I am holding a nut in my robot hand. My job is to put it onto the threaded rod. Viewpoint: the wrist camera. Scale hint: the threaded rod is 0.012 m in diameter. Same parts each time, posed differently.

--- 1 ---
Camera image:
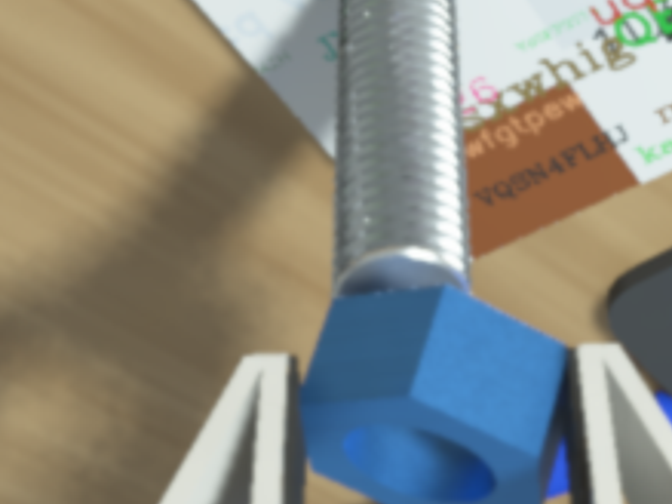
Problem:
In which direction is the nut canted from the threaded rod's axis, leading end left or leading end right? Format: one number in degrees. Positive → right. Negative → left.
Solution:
+17

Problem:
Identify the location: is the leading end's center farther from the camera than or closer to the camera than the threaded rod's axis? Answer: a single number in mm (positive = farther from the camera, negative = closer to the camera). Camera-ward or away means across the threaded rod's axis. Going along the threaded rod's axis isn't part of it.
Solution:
-0.8

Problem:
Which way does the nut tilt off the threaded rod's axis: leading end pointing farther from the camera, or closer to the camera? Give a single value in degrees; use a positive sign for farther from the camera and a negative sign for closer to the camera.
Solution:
-14
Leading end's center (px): (454, 355)

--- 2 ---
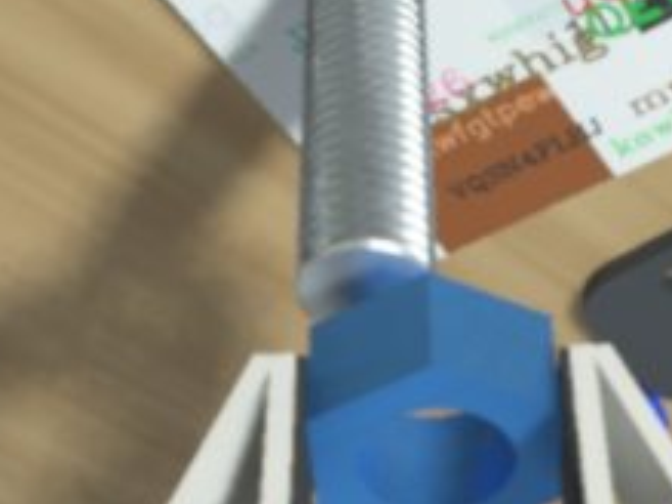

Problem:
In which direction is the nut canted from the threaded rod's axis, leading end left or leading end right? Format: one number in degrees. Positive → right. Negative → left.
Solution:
0

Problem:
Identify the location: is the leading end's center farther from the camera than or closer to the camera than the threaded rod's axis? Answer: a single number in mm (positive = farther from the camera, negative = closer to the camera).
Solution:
+2.0

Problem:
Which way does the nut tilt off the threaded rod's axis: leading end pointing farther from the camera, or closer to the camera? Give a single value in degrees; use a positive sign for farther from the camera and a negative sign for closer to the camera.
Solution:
0
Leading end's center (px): (432, 366)
